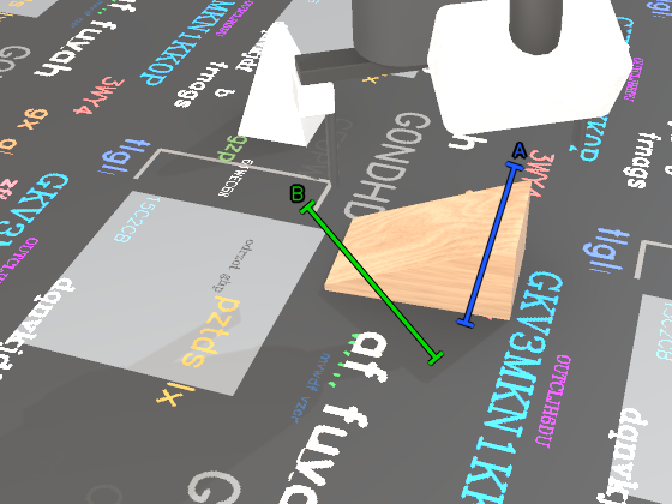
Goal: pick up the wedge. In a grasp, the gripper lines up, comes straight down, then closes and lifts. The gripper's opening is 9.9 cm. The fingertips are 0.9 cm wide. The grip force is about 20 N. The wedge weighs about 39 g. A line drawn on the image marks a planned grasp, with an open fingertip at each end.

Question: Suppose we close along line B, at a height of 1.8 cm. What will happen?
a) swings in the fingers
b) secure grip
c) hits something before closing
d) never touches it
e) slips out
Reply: d
